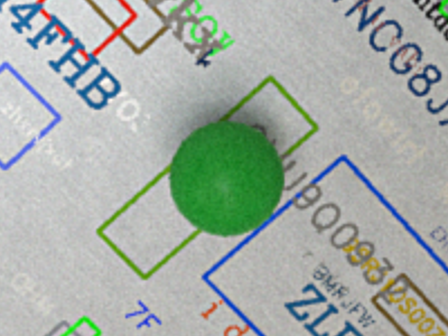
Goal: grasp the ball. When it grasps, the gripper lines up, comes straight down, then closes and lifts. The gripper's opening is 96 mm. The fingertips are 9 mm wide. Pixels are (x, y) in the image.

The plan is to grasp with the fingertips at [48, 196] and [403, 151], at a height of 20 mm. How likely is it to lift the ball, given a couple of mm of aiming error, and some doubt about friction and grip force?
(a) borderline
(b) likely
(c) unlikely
a
